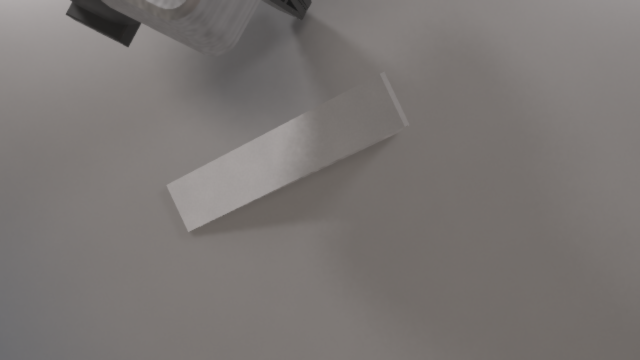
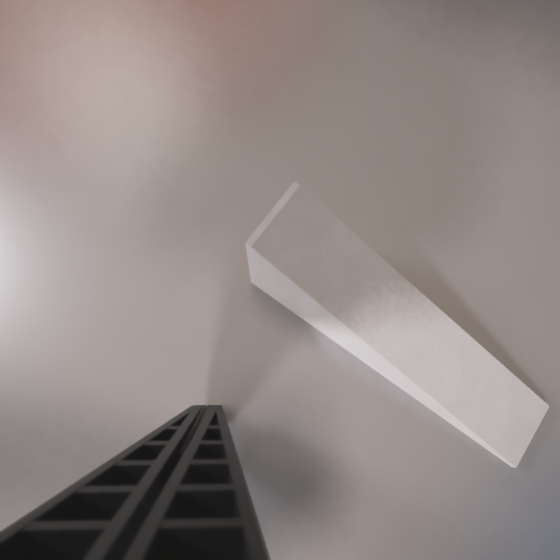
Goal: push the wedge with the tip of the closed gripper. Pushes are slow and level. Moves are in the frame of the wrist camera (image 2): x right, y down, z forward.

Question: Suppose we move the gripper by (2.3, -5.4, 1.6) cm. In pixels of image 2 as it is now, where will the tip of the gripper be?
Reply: (282, 251)

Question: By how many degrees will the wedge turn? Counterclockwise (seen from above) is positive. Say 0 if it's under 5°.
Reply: -21

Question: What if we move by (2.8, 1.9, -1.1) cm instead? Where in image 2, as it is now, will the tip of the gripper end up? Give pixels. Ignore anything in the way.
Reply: (299, 503)

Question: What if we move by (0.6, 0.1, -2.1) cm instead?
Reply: (217, 455)

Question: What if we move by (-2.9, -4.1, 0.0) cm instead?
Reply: (110, 290)
